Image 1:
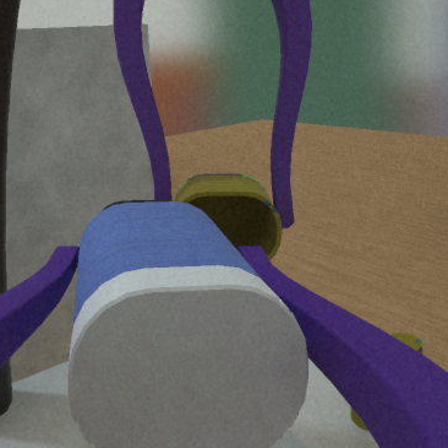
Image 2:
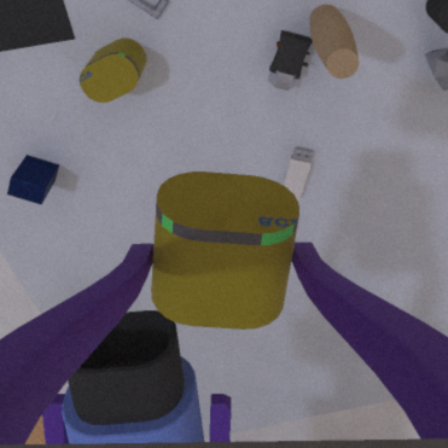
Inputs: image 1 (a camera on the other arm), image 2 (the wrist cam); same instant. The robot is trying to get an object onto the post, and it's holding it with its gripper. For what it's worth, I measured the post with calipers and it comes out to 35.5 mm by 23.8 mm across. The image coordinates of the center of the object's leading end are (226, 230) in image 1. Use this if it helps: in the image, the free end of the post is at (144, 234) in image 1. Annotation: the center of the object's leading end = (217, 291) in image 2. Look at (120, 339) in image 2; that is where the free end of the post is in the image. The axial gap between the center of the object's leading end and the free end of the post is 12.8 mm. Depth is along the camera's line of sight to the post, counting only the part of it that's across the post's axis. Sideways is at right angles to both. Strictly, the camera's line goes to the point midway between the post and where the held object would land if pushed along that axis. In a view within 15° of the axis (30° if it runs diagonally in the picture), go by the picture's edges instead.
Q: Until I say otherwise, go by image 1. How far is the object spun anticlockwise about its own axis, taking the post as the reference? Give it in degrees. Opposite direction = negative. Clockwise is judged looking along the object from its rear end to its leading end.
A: -0.9

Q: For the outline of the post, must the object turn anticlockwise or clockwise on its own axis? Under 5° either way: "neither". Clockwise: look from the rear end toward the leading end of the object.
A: neither

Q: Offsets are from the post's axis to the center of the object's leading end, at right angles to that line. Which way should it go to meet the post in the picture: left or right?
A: Left

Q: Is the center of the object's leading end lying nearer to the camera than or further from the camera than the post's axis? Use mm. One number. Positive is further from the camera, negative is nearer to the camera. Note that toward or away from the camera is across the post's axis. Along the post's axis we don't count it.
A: 19.1

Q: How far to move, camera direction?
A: 19.1 mm toward the camera.

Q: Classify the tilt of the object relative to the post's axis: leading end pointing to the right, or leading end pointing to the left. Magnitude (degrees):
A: 9.5° left
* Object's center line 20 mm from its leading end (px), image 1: (223, 216)
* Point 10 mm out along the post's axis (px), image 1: (141, 227)
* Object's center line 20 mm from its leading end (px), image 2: (223, 238)
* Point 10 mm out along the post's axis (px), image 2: (115, 314)
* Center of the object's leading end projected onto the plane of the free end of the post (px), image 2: (221, 324)
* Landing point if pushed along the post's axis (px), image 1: (234, 240)

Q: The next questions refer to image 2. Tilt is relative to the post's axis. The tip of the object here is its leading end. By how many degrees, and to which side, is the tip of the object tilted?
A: 9.7° to the left

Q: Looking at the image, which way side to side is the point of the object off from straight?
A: Left
